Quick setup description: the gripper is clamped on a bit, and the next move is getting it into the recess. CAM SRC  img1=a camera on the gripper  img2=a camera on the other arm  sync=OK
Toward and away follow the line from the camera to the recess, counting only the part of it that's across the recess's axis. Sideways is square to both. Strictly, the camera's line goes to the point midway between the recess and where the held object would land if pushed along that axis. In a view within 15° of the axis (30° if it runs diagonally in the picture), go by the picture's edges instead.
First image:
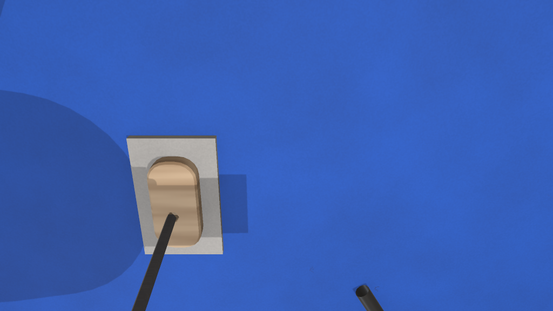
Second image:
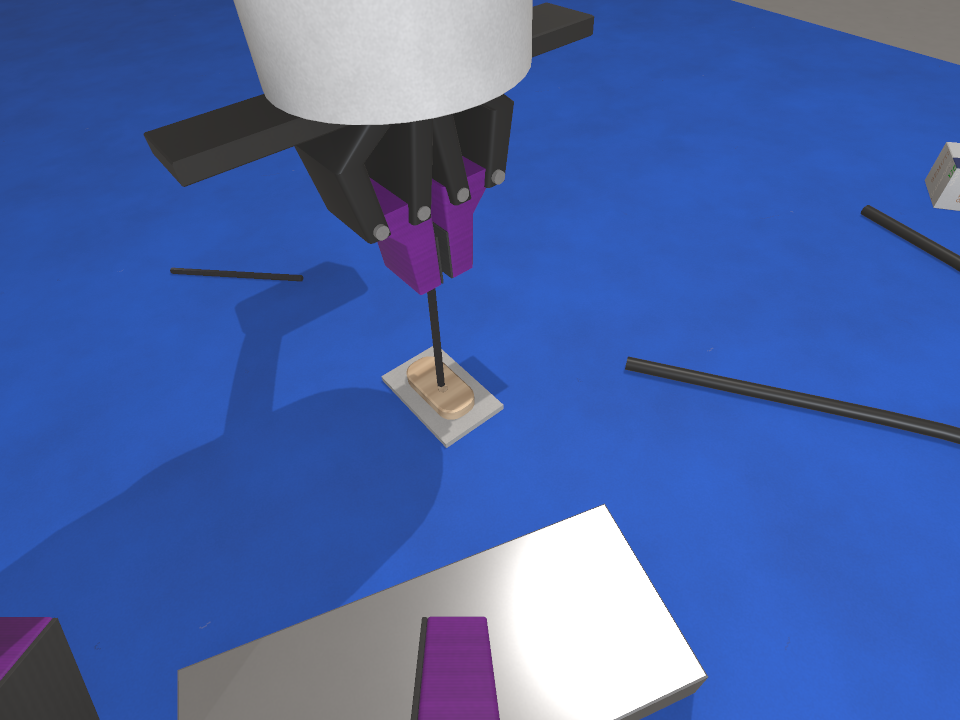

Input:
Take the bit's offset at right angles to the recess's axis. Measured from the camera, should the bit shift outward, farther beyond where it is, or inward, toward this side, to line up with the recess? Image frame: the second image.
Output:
Inward

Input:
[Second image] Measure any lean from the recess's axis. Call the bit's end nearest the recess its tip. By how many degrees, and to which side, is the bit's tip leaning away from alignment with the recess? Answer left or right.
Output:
2.1 degrees, left
